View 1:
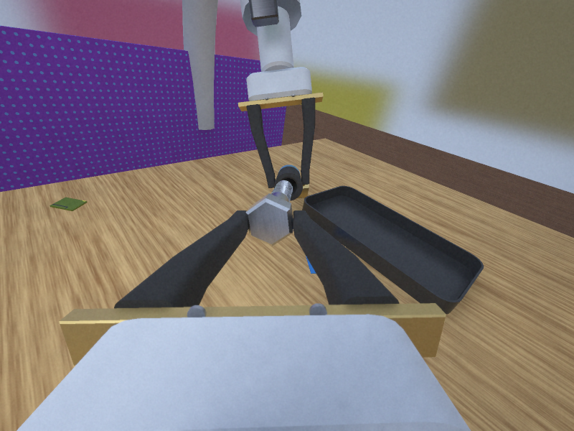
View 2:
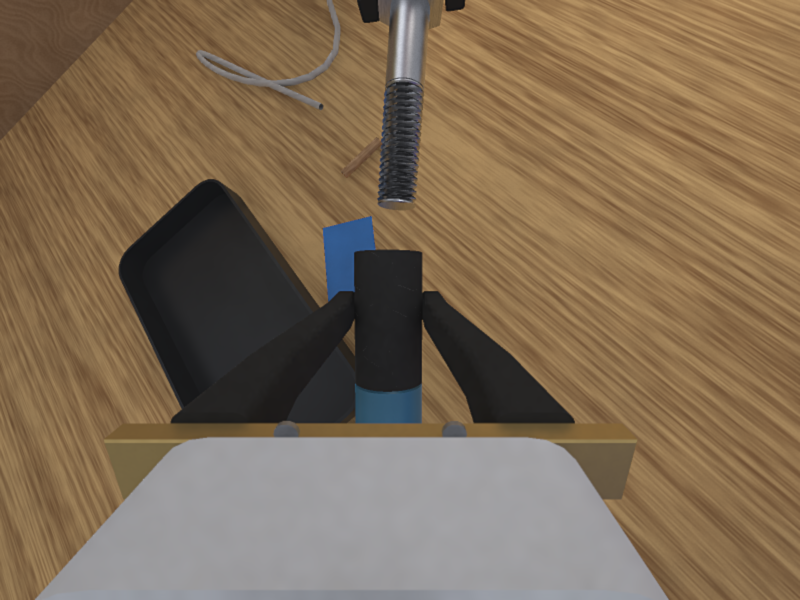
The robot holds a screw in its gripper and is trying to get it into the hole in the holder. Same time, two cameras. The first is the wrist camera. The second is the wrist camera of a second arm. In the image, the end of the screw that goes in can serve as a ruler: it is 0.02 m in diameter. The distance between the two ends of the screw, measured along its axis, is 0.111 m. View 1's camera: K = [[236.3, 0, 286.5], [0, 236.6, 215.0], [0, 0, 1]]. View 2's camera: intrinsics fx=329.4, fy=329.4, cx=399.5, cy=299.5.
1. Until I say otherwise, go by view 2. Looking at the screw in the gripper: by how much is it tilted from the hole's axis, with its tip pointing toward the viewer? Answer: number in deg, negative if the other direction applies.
1

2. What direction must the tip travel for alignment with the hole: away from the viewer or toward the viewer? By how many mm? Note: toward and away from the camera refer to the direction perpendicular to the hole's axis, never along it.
away, 3.4 mm
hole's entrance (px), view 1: [288, 187]
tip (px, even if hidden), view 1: [284, 188]
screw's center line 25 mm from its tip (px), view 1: [281, 193]
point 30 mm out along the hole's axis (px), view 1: [288, 192]
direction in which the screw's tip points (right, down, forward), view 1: [0.09, -0.33, 0.94]
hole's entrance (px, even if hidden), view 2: [388, 252]
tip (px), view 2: [396, 206]
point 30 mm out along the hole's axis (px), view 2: [388, 193]
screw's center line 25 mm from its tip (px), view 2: [399, 155]
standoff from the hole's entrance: 22.8 mm
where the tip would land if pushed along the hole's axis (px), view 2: [396, 251]
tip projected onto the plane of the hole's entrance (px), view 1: [284, 184]
